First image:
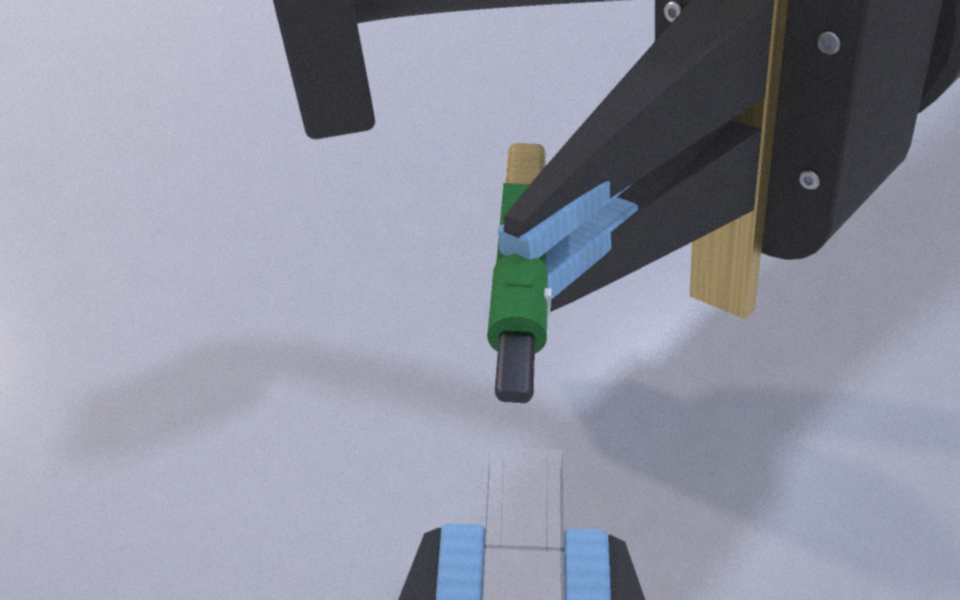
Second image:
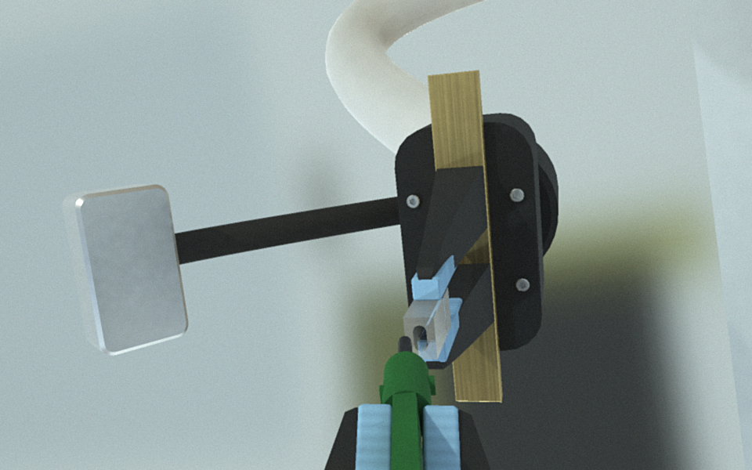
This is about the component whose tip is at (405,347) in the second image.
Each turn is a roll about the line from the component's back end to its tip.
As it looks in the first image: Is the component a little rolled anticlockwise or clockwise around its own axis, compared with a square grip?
Clockwise

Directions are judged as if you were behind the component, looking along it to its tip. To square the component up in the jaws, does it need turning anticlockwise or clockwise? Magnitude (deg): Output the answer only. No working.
7.6° clockwise
